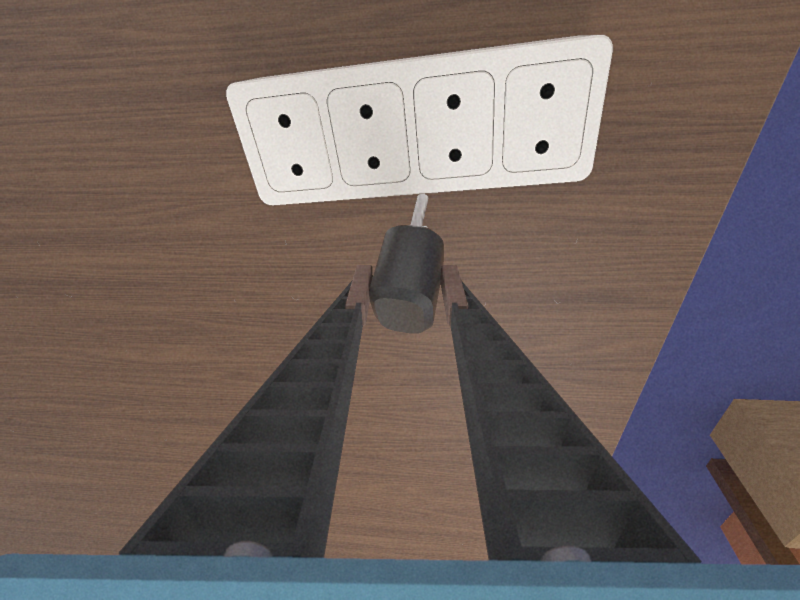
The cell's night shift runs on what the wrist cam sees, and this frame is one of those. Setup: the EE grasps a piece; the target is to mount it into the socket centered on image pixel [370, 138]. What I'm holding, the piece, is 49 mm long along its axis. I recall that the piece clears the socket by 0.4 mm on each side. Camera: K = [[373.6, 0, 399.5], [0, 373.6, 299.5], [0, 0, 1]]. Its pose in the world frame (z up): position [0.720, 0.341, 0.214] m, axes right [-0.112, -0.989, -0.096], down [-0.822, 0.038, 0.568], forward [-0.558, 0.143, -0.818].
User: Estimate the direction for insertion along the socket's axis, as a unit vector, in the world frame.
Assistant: [0.00, 0.00, -1.00]

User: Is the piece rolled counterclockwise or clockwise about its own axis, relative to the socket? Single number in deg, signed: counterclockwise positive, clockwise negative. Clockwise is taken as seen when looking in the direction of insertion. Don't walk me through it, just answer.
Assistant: -5.3

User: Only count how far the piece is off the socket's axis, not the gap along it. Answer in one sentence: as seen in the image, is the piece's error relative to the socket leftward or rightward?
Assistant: Its error is rightward.

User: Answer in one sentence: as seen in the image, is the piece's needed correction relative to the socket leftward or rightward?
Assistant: Its needed correction is leftward.

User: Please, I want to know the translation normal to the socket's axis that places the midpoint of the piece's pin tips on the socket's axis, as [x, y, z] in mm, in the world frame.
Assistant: [29.9, 19.4, 0.0]

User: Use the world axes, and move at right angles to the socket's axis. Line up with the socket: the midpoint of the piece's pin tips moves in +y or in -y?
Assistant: +y

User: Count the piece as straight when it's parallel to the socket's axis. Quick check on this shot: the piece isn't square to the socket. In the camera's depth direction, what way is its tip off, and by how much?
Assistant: Toward the camera, 27.2°

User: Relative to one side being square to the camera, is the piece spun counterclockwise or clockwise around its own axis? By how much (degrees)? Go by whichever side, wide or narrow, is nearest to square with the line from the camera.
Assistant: Counterclockwise, 10.8°

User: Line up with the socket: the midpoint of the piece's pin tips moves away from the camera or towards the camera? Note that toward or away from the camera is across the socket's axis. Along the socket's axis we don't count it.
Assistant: Towards

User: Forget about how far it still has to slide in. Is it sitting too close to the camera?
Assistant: No

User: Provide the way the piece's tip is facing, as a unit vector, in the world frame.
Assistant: [0.43, -0.17, -0.89]

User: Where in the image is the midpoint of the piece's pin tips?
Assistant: (423, 213)

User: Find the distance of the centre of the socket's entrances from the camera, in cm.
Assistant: 16.2 cm

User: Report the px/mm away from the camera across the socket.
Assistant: 2.6

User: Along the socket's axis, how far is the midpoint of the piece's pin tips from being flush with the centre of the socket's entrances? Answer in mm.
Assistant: Can't tell exactly from nearly end-on: about 2 to 19 mm. A look from the side would help.

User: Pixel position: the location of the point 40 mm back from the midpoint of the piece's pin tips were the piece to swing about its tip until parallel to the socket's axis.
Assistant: (418, 259)

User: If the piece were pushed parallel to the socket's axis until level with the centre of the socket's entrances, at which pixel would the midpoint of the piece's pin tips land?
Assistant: (424, 206)
